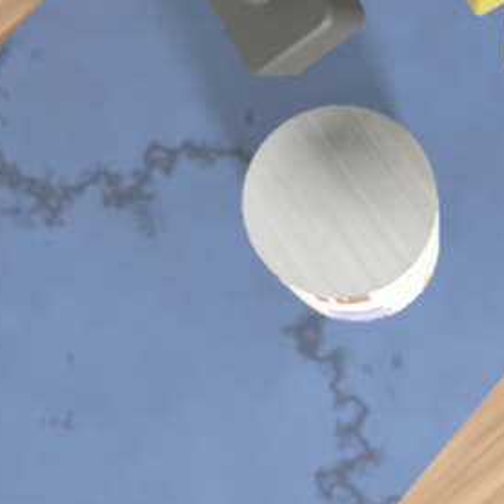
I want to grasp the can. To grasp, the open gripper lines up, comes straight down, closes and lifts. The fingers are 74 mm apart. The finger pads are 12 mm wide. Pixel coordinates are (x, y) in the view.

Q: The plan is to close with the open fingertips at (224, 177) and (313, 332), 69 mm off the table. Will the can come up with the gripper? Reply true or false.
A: false
